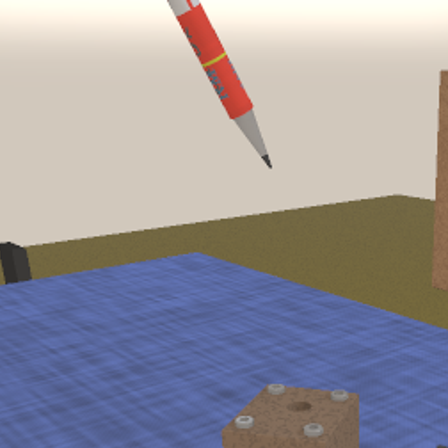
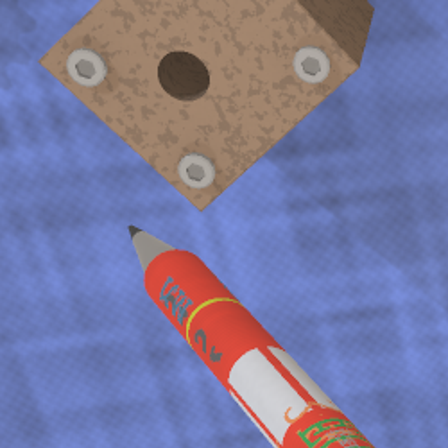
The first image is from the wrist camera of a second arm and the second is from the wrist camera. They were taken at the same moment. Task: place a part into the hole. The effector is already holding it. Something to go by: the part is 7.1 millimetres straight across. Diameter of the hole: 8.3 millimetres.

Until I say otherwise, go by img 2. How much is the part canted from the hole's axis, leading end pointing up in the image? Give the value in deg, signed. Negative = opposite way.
4.7
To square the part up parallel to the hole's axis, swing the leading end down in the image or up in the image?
Down
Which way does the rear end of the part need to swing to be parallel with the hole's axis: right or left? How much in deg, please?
26.7° left
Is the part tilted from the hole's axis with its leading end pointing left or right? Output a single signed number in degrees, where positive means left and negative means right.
26.7
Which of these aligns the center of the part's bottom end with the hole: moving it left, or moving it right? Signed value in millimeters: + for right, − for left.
-6.1
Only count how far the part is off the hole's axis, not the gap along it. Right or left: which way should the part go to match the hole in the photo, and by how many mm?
Left, 6.1 mm
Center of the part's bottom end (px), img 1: (271, 168)
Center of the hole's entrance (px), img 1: (299, 406)
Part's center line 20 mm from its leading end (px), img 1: (235, 100)
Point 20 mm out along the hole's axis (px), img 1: (296, 349)
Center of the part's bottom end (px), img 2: (131, 227)
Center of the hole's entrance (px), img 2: (183, 76)
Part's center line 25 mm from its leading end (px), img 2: (201, 307)
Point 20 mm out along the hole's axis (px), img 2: (161, 108)
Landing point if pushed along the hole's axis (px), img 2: (221, 75)
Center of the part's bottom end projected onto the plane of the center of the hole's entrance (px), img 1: (283, 411)
